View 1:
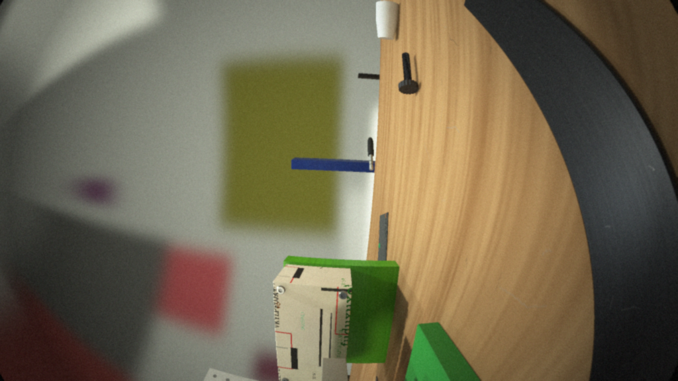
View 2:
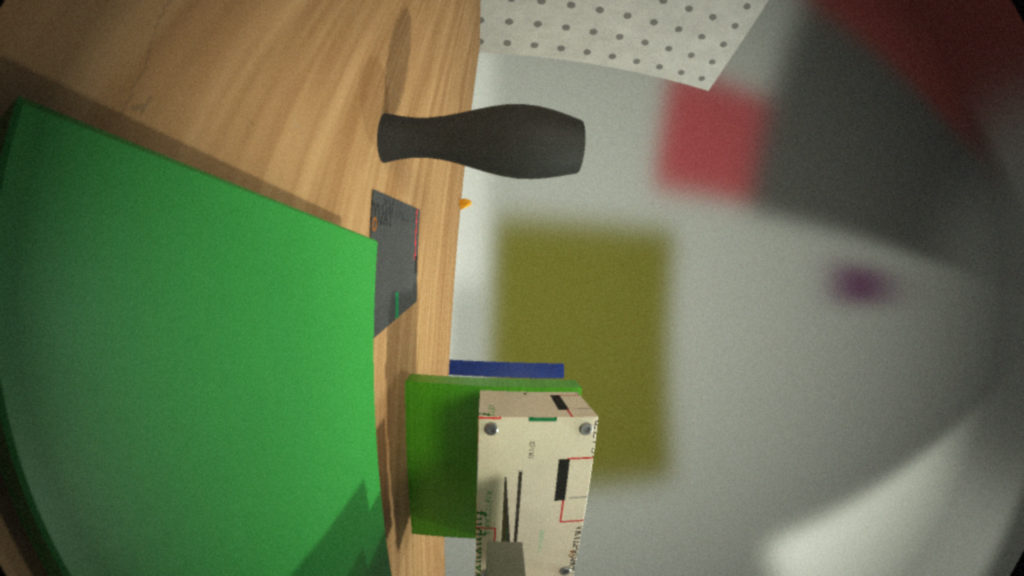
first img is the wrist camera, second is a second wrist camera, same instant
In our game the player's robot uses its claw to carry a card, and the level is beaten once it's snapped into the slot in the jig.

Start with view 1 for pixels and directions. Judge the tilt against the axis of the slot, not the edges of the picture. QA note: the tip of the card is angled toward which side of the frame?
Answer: Left
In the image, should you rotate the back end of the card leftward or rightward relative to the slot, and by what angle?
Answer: Leftward, 2°
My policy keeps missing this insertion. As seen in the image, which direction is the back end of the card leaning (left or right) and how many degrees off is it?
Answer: Right, 2 degrees
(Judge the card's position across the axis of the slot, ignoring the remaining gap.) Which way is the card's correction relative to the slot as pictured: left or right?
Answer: Left
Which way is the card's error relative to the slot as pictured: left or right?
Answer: Right
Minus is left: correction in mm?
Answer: -7 mm
